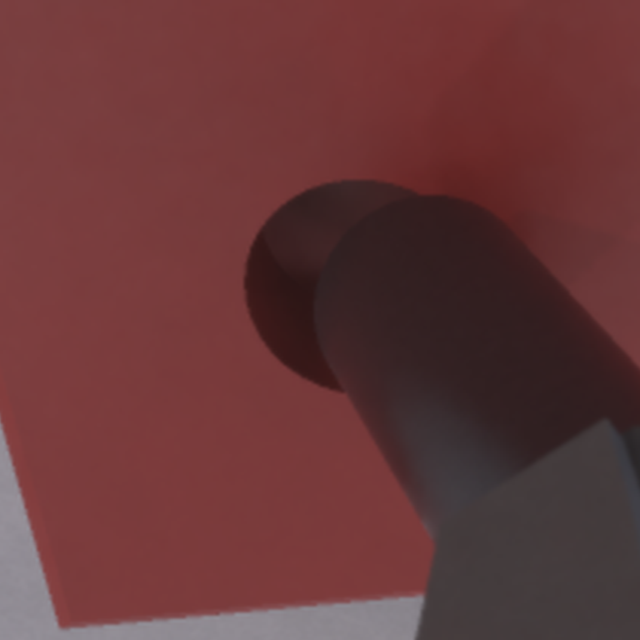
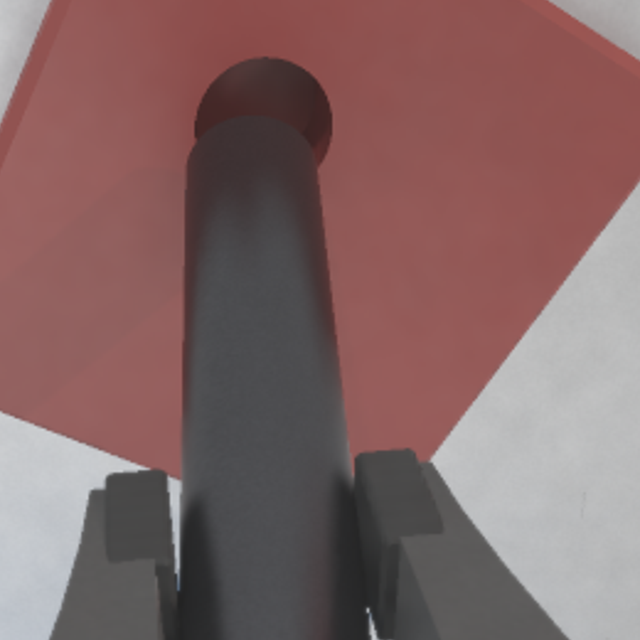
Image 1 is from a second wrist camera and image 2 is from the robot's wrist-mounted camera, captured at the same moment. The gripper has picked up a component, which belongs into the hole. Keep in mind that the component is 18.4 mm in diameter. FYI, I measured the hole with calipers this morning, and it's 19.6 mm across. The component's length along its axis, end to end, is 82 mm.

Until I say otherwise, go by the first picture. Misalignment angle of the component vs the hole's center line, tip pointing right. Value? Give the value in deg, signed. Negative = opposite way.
-15
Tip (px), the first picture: [427, 306]

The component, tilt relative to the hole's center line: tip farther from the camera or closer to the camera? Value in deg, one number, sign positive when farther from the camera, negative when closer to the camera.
+7

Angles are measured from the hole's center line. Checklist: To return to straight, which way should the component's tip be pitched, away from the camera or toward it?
The tip should be pitched 7° toward the camera.
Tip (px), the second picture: [251, 174]
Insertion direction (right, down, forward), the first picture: [-0.10, -0.59, 0.80]
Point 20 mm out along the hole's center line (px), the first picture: [357, 410]

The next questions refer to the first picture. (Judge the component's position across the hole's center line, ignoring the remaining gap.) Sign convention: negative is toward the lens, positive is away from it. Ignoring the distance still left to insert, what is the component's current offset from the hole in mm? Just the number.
-1.1

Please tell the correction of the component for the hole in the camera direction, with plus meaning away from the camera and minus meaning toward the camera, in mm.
+1.1 mm
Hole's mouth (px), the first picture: [364, 291]
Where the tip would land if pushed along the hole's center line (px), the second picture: [248, 163]
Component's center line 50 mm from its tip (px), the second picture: [264, 446]
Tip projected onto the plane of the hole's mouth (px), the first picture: [427, 282]
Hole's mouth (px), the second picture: [264, 130]
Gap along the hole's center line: 4.5 mm

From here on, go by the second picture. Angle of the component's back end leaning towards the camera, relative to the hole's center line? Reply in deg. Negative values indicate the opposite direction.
-14

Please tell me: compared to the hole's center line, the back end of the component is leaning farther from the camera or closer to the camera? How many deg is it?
Farther, 14°

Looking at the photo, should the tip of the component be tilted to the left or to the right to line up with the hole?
To the left.

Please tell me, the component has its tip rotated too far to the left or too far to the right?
Too far to the right.
